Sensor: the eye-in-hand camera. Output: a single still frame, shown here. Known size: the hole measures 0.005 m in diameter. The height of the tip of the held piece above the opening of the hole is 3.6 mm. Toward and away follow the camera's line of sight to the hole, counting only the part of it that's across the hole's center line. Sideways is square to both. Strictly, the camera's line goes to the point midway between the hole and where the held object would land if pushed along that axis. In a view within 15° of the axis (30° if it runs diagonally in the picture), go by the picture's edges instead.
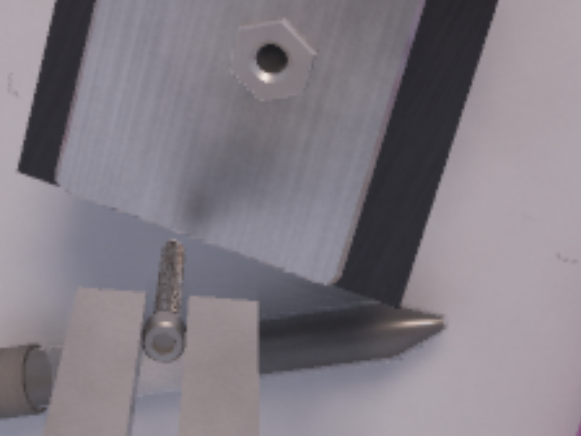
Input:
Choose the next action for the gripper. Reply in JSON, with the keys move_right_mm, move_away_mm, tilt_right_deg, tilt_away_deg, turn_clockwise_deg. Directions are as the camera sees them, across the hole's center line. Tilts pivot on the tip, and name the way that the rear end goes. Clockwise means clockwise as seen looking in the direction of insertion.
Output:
{"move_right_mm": 0.3, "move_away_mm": -35.3, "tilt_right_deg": -9, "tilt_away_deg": 9, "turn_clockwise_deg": 0}
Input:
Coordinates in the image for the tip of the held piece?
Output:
(173, 250)
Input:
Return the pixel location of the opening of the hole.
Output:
(270, 61)
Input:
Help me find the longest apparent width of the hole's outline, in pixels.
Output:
33
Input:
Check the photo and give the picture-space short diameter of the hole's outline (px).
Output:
29
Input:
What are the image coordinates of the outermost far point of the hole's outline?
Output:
(264, 74)
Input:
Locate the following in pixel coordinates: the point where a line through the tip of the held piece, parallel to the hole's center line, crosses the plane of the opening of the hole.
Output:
(179, 239)
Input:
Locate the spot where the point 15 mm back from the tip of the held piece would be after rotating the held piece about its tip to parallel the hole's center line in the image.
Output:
(148, 301)
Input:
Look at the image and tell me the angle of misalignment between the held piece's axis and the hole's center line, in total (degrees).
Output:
13
